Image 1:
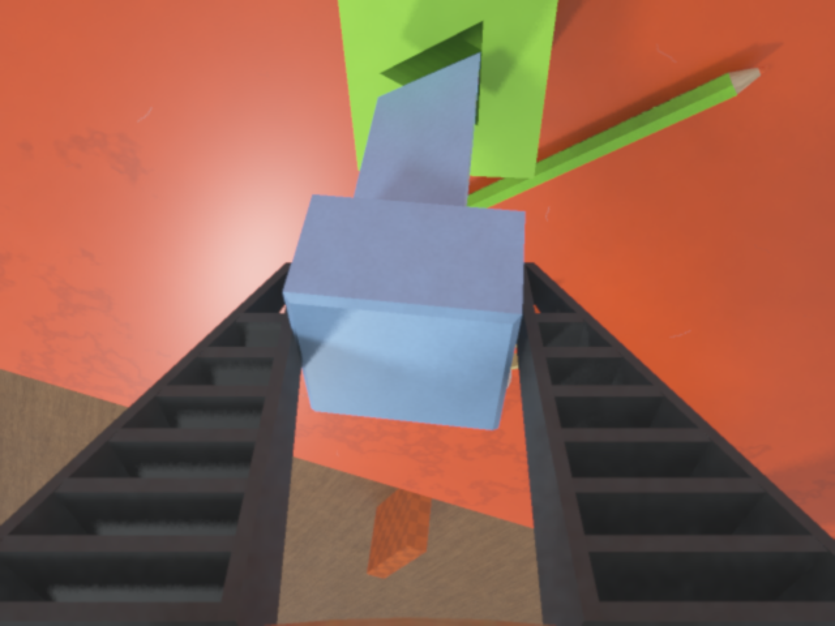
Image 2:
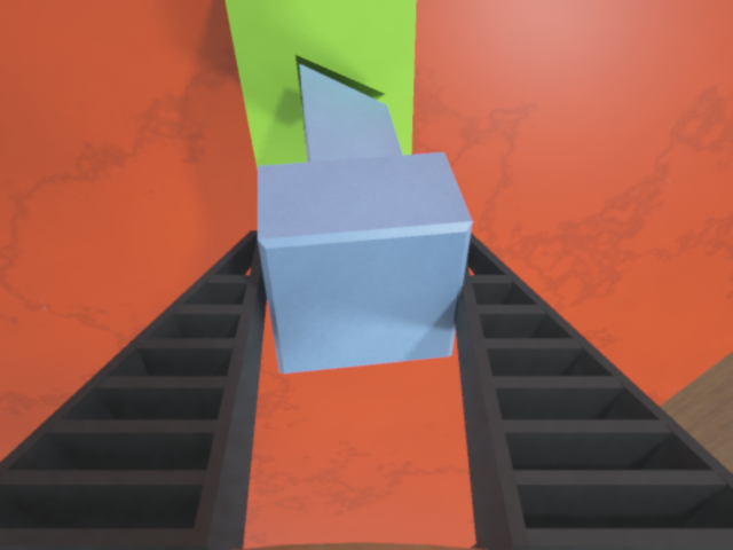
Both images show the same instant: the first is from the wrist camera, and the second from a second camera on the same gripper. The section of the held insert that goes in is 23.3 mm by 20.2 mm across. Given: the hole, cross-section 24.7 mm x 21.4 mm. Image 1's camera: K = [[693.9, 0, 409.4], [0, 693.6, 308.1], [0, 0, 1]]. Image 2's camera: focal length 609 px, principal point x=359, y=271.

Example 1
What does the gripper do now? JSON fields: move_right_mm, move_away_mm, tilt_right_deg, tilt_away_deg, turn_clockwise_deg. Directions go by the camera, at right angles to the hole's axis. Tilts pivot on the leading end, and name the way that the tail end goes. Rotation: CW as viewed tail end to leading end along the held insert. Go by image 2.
{"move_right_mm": -0.2, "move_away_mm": 1.4, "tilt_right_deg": -1, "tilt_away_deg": 2, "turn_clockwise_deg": -2}
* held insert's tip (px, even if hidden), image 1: x=443, y=98
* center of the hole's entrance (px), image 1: x=446, y=75
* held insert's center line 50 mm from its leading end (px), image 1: x=414, y=286
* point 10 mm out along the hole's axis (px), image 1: x=442, y=103
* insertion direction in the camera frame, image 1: [0.11, -0.77, 0.62]
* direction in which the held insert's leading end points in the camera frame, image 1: [0.12, -0.79, 0.60]
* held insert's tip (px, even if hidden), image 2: x=330, y=106
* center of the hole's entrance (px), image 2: x=329, y=99
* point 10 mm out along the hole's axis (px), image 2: x=332, y=120
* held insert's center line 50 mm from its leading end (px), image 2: x=355, y=242
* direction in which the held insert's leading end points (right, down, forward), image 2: [-0.12, -0.69, 0.72]
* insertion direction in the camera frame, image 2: [-0.11, -0.71, 0.70]
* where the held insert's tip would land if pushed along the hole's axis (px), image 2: x=329, y=93
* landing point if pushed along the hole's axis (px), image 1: x=446, y=81
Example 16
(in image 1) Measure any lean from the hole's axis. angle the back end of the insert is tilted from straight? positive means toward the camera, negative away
-2°
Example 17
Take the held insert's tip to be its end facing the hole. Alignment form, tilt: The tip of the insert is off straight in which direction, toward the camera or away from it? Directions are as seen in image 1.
The tip is off straight by 2° toward the camera.
